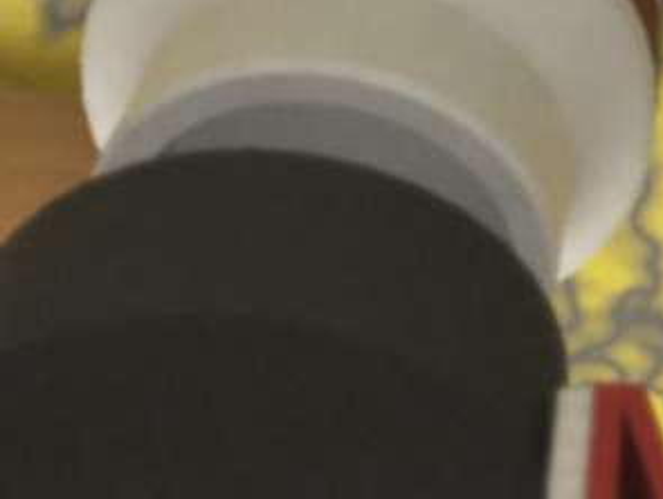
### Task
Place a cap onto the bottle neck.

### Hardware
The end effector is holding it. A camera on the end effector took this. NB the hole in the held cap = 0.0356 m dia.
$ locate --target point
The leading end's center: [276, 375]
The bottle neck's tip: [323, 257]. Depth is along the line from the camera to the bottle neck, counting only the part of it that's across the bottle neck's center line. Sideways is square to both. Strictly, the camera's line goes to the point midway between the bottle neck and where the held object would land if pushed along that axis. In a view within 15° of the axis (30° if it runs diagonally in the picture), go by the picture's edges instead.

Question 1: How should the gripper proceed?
Swing the cap's rear end 3.9° to the left, pivoting on its leading end. Move the cap 1.0 mm toward the viewer. Then push it straight on.
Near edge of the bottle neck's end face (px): [381, 86]
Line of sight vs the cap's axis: 47.6°
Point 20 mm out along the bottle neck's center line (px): [247, 481]
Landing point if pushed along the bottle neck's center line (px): [314, 265]
